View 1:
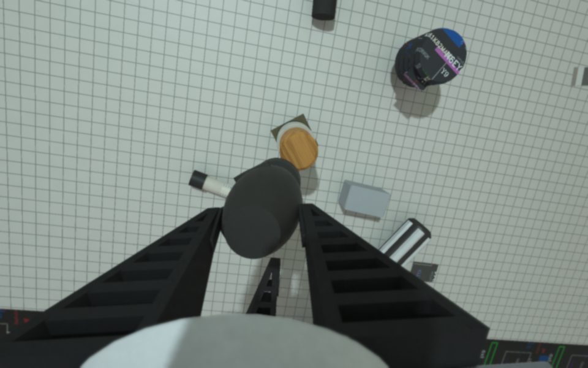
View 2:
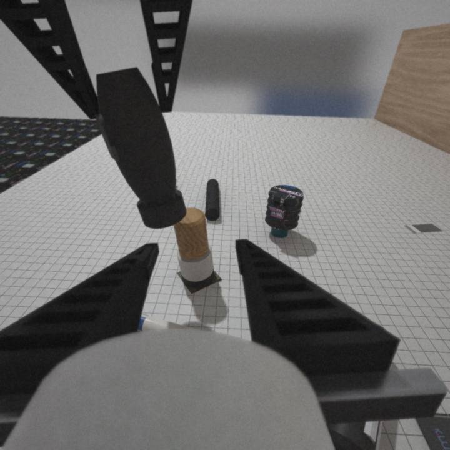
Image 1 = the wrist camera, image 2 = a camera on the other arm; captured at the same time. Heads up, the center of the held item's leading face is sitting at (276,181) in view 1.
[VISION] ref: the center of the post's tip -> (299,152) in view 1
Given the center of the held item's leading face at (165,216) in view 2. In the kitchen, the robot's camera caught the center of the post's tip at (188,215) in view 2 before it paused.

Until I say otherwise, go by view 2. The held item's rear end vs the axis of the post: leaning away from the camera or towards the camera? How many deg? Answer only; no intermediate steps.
Away, 4°
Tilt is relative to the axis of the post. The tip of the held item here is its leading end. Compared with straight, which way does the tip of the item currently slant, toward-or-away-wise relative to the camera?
Toward the camera
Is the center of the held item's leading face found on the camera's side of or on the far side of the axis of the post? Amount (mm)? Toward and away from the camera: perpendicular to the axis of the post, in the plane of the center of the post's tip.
Camera's side, 13.8 mm
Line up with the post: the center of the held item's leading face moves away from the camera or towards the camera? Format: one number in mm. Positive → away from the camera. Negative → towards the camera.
13.8
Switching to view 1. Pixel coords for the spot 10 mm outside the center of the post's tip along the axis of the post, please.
(300,155)
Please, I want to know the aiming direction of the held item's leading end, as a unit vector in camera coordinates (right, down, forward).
[0.05, -0.22, 0.98]
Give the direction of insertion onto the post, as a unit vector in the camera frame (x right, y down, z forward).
[-0.04, -0.27, 0.96]
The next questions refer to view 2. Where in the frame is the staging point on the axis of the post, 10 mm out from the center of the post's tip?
(186,203)
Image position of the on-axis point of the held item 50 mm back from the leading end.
(140,141)
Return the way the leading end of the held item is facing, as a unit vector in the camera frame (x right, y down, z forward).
[0.15, 0.82, 0.55]
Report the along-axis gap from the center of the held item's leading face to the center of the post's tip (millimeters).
11.6 mm
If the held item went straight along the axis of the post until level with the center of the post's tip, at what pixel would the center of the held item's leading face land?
(168,230)
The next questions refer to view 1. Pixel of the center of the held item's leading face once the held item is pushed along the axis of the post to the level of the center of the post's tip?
(277,176)
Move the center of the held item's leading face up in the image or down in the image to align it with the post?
Up
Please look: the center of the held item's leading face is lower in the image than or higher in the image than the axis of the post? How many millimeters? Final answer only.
Lower, 15.7 mm
